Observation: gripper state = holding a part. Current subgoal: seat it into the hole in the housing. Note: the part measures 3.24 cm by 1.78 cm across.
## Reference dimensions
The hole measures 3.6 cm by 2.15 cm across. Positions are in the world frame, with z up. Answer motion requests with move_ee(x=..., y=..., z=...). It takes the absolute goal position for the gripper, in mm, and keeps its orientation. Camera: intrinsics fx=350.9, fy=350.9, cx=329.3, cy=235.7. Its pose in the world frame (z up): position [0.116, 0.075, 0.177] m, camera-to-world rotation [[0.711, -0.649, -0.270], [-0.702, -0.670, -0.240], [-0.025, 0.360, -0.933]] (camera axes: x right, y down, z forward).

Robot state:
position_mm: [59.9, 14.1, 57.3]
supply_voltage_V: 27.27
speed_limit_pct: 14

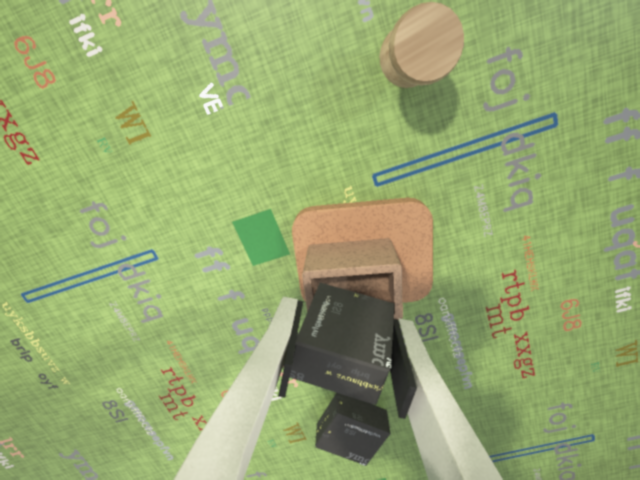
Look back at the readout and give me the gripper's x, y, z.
[59.9, 14.1, 57.3]
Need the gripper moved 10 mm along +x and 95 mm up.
move_ee(x=69.9, y=14.1, z=152.3)
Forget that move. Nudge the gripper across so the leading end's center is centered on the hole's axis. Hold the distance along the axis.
move_ee(x=62.0, y=15.4, z=57.3)
